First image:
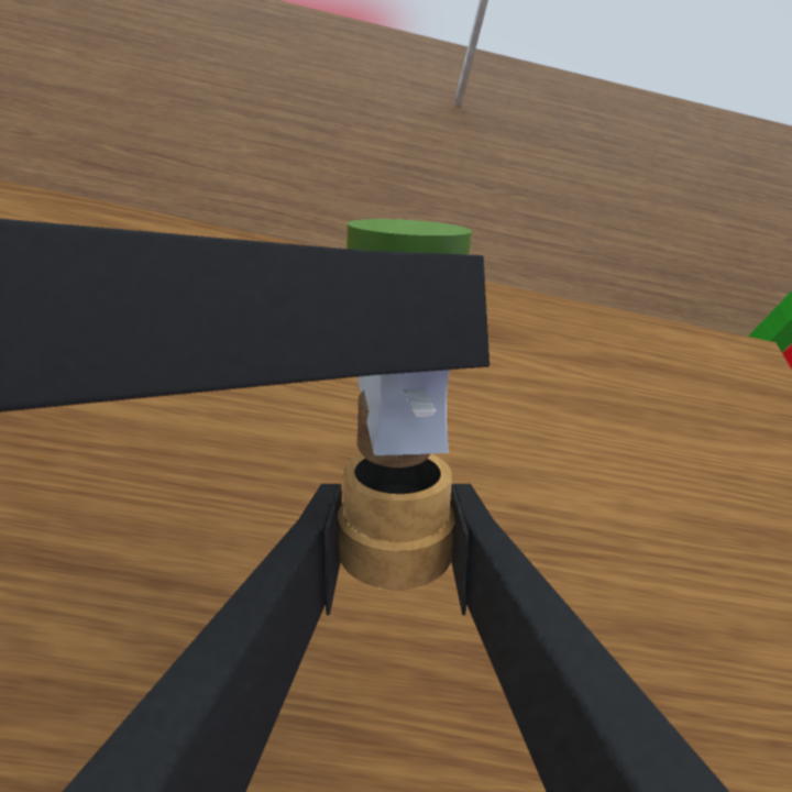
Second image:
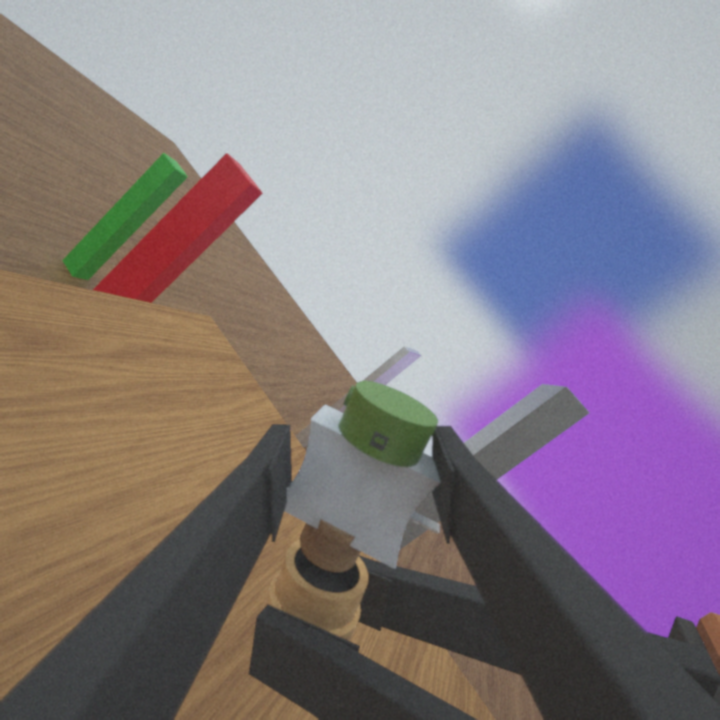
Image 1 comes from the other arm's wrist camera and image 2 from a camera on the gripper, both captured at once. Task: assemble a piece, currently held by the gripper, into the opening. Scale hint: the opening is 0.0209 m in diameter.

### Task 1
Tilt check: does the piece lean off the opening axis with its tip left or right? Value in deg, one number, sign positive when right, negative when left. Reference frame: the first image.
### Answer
-2
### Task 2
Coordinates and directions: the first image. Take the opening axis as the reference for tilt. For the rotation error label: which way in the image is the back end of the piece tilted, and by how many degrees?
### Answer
Right, 2°
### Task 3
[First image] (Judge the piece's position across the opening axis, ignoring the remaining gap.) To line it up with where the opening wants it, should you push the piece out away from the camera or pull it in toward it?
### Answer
Pull in
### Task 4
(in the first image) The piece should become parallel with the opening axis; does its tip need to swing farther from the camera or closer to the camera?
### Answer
Closer
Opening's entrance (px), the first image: [397, 471]
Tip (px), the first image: [395, 447]
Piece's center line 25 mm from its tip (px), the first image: [401, 349]
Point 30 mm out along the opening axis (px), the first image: [401, 350]
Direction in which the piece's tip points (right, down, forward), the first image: [-0.06, 0.91, 0.42]
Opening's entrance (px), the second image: [327, 565]
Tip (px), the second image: [327, 549]
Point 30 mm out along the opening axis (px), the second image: [358, 481]
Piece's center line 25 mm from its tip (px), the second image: [360, 480]
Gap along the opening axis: 5.6 mm
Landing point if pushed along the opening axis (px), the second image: [321, 564]
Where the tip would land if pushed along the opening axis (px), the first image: [394, 468]
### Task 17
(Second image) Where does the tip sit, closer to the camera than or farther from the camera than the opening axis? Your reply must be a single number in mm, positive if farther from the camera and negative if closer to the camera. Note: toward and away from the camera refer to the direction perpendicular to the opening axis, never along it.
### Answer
-0.4
